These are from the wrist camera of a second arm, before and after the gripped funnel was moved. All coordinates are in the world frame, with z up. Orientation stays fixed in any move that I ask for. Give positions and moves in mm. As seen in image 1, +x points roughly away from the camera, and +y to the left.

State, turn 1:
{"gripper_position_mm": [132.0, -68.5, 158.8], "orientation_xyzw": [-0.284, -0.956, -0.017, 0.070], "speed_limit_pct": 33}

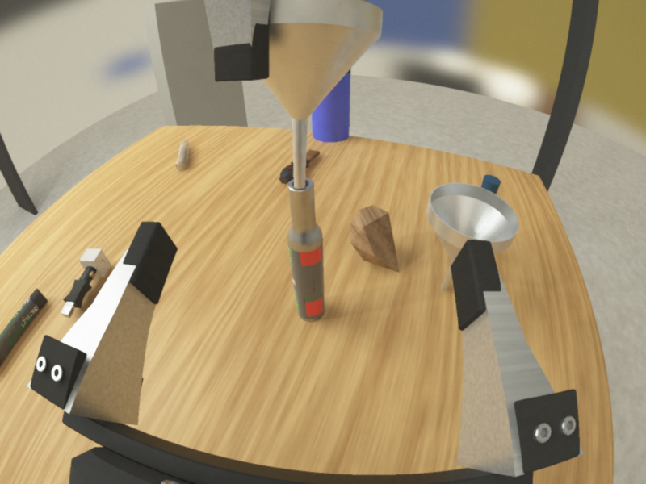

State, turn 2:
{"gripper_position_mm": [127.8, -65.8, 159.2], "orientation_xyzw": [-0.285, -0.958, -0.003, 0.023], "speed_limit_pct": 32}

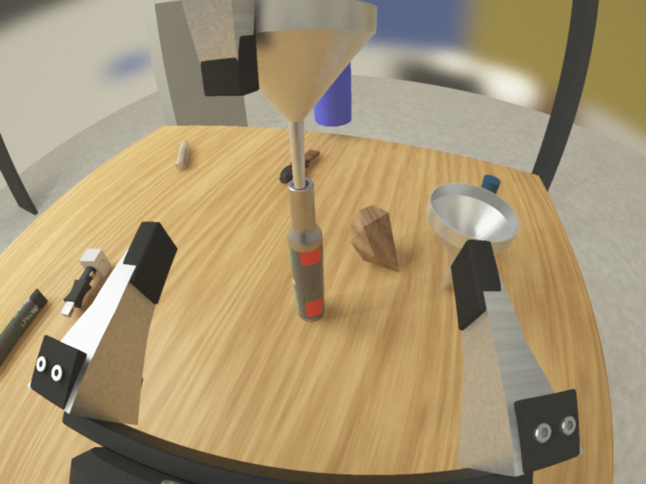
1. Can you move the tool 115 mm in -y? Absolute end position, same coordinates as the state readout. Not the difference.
[127.8, -180.8, 159.2]
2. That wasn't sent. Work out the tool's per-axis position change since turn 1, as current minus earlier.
[-4.2, 2.7, 0.4]
